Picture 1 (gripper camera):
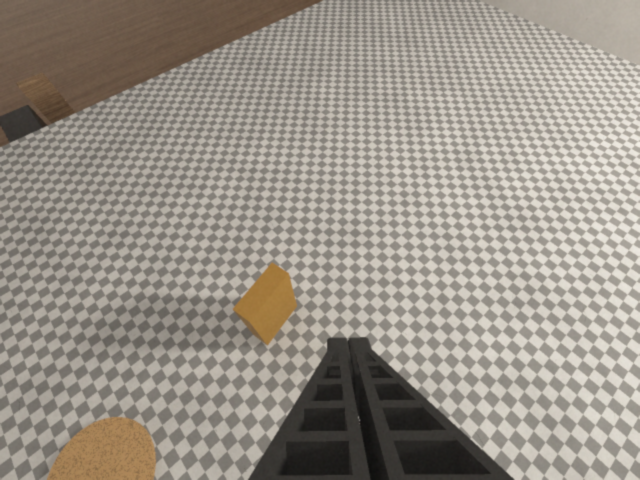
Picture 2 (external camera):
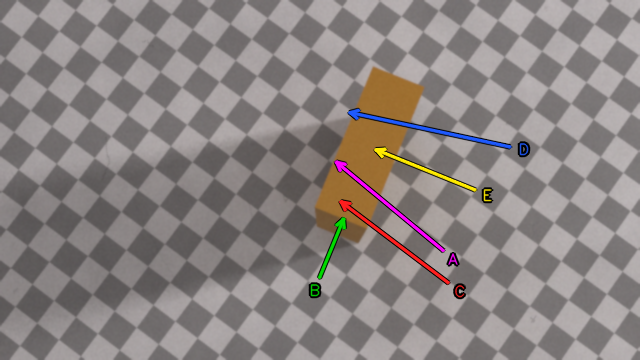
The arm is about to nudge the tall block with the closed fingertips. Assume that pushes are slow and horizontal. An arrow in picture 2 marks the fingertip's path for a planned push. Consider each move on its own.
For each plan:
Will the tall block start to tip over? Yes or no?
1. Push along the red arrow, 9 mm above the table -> No
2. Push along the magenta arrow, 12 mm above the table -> No
